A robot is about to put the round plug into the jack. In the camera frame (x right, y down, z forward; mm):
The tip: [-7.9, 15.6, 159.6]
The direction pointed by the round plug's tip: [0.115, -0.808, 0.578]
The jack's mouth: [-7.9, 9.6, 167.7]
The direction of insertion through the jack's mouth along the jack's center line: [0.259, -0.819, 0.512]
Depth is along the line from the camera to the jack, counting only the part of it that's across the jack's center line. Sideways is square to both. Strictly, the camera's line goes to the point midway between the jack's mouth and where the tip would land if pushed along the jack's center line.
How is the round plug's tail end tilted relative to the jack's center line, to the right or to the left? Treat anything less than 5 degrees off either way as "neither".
right

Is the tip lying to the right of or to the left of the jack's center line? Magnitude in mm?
right, 1.7 mm

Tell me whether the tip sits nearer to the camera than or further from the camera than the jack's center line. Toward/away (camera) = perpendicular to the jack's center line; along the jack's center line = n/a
nearer

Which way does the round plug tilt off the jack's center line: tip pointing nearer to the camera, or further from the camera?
further
